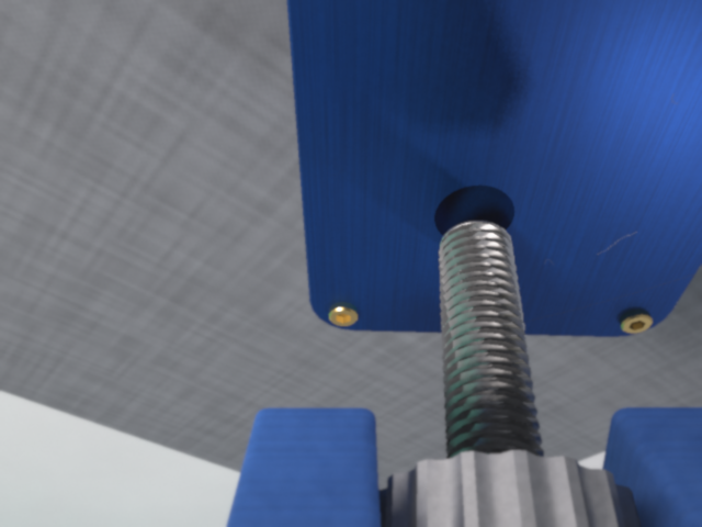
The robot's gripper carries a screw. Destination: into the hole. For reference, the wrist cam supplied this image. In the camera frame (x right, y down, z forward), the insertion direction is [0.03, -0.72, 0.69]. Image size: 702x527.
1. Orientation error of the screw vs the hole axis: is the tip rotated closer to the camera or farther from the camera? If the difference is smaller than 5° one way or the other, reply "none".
none

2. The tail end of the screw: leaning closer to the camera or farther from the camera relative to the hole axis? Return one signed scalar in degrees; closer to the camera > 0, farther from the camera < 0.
+1

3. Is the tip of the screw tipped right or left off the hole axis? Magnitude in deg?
3° right

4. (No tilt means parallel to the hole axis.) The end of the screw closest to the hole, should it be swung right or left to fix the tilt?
It should be swung left.

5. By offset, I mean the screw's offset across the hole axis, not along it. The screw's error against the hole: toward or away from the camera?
Away

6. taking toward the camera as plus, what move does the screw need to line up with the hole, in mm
+3 mm
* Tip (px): (474, 245)
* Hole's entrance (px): (474, 216)
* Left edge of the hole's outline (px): (434, 223)
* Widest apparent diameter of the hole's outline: 81 px
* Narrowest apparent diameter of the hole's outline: 58 px
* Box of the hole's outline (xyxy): [434, 185, 514, 244]
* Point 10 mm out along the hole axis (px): (483, 269)
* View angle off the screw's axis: 44°
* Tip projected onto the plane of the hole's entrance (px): (472, 232)
